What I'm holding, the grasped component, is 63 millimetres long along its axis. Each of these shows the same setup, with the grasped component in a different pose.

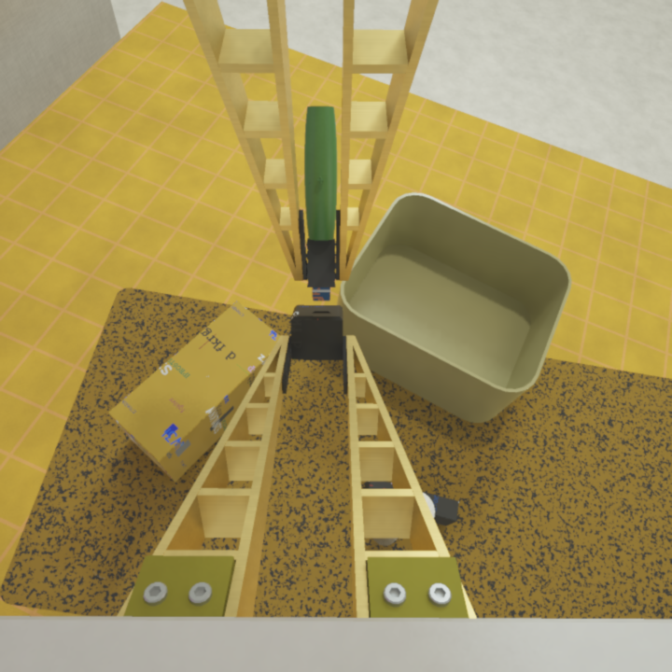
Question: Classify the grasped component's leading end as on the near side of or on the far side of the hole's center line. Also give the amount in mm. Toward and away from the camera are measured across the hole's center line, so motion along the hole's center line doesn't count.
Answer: 0 mm

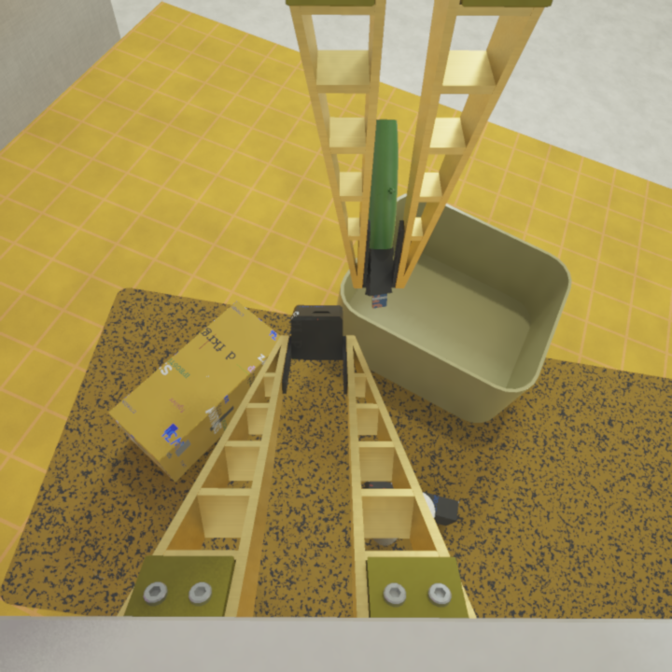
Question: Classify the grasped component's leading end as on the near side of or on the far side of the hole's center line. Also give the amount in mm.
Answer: far side, 4 mm

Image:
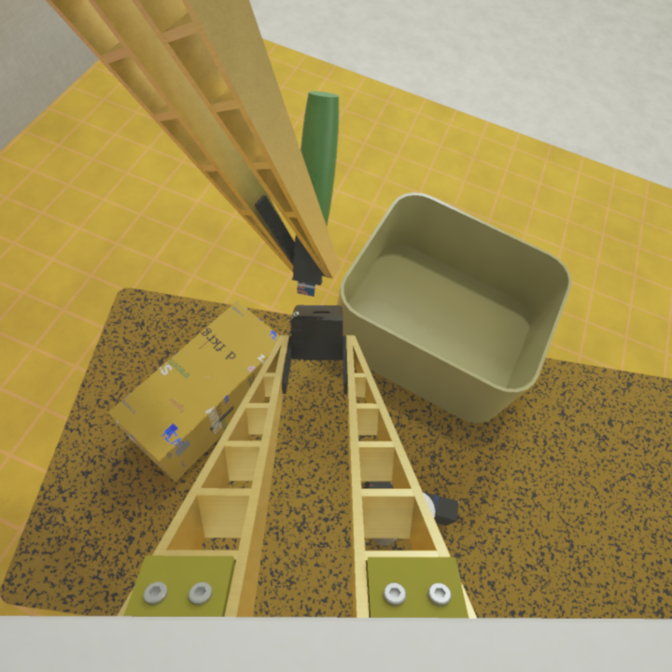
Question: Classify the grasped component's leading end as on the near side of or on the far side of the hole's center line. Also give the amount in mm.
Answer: near side, 5 mm

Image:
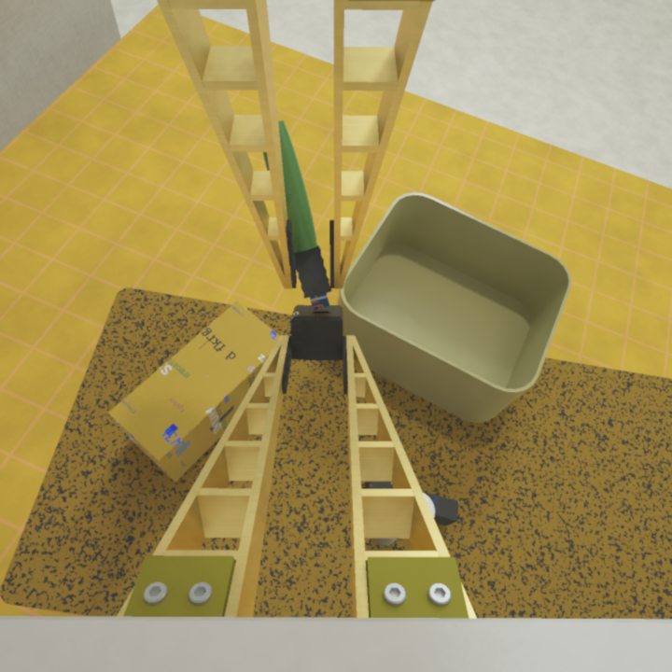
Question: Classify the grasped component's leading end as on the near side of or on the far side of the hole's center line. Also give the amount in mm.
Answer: far side, 1 mm

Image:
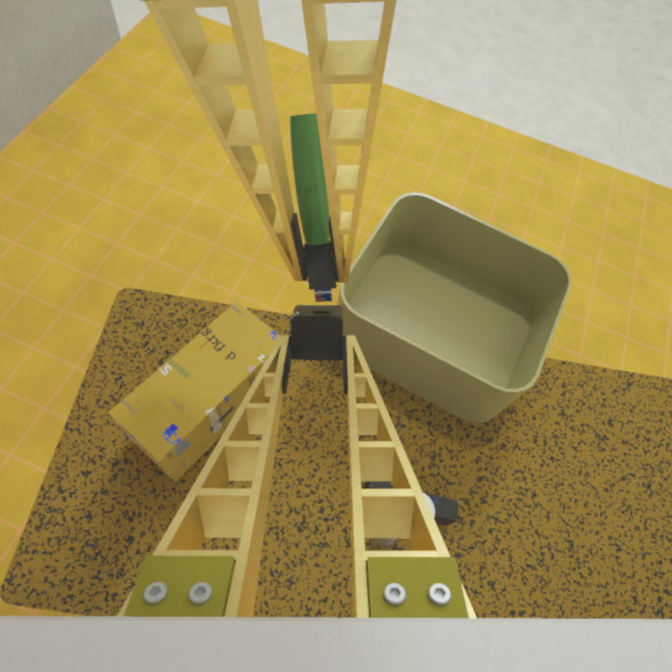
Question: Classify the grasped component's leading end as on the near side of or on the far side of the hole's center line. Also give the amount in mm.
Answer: far side, 5 mm

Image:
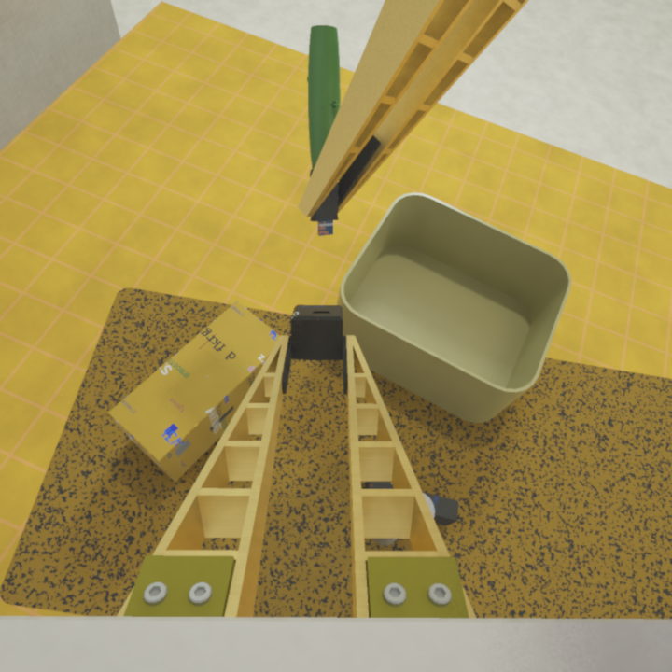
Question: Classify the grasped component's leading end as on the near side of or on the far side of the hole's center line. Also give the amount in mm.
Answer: far side, 3 mm

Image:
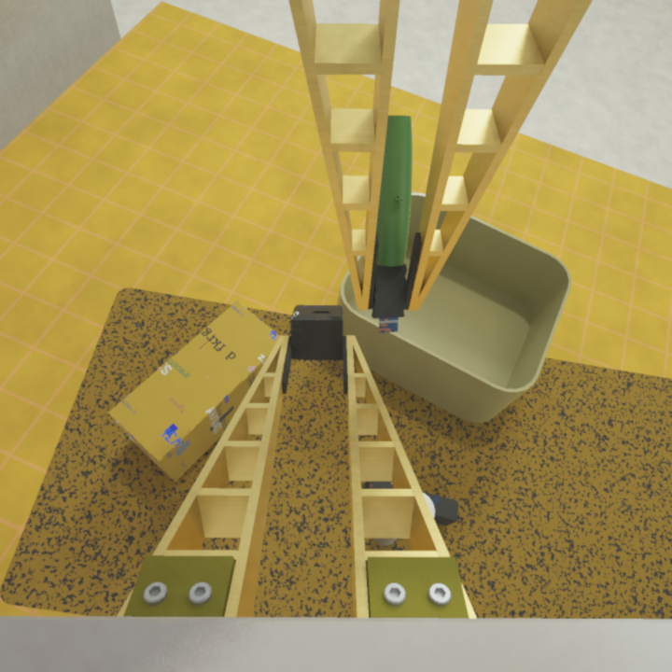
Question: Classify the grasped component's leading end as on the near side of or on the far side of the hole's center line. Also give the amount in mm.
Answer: near side, 21 mm

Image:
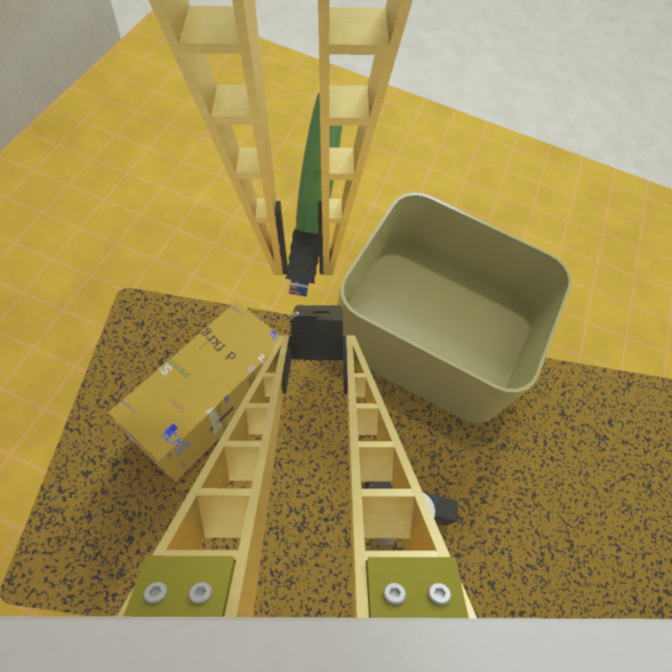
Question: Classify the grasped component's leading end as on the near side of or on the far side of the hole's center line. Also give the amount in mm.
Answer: near side, 7 mm
